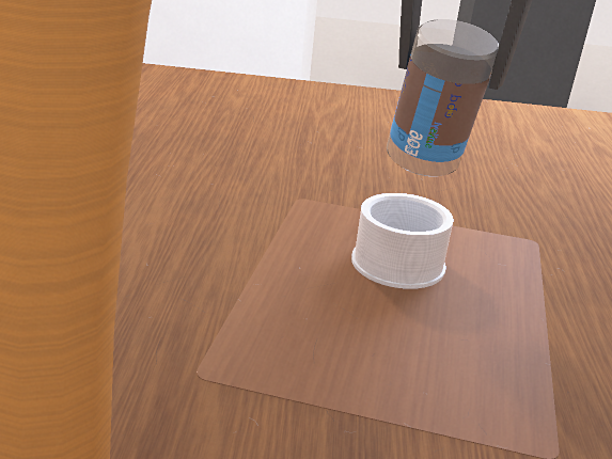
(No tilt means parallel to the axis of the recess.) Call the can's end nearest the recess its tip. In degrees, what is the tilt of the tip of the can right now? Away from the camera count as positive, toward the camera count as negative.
+11°
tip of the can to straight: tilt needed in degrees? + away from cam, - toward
-11°
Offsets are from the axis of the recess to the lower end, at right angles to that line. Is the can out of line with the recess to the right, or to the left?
right
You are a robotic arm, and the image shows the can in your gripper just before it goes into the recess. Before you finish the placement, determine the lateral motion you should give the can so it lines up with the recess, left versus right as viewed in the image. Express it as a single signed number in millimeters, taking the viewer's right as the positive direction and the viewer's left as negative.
-4 mm
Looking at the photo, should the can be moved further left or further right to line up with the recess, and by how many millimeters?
Further left, 4 mm
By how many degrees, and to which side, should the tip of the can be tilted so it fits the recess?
6° to the right
